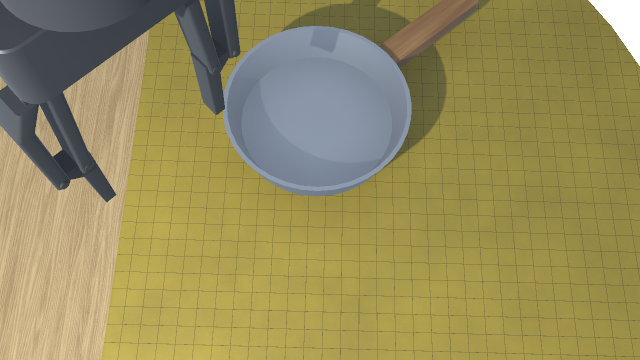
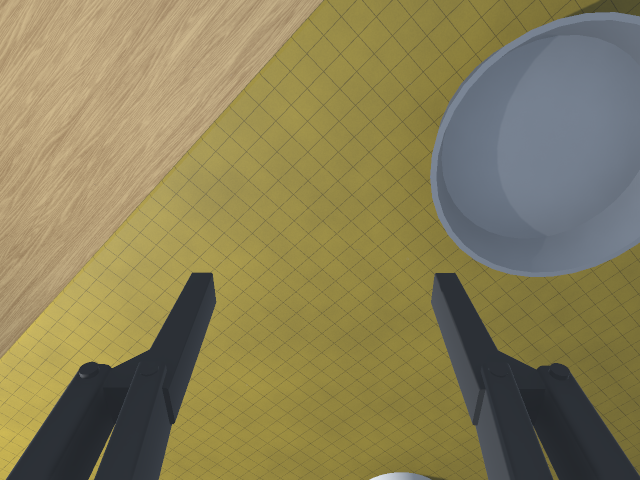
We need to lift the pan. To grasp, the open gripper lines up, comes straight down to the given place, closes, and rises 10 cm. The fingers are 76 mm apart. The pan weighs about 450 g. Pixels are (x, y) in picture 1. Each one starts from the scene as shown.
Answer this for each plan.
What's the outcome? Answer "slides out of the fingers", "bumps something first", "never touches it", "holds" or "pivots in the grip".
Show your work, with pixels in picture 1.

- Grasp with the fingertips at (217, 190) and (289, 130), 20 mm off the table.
Way in: clear.
The fingers overlap it by 12 mm from their tips.
Width at the pads: 8 mm
Once gripped, the pads press on it about 10° from head-on.
Weight: about 450 g
Center of mass: (324, 111), 81 mm horizontally from the middle of where it's gripped
That's more twist than the pads can resist.
Answer: pivots in the grip

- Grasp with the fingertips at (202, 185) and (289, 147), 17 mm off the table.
Way in: clear.
The fingers overlap it by 16 mm from their tips.
Width at the pads: 12 mm
Once gripped, the pads press on it about 15° from head-on.
Weight: about 450 g
Center of mass: (324, 111), 80 mm horizontally from the middle of where it's gripped
That's more twist than the pads can resist.
Answer: pivots in the grip
